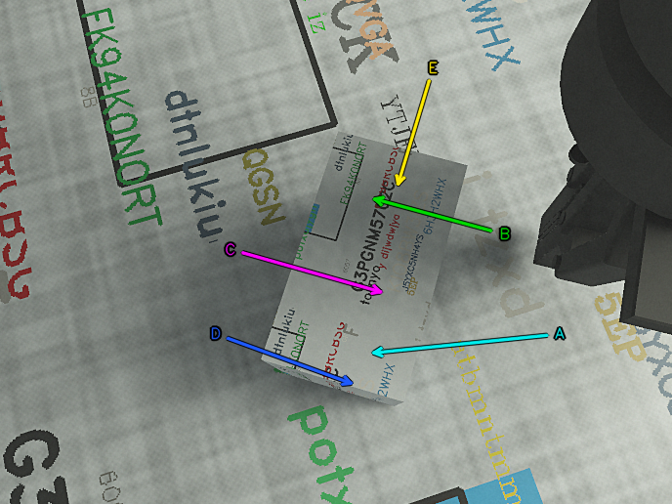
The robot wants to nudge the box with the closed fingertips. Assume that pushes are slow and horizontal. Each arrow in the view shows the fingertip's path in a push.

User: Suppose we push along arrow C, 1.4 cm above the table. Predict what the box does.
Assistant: It slides along with almost no turn.
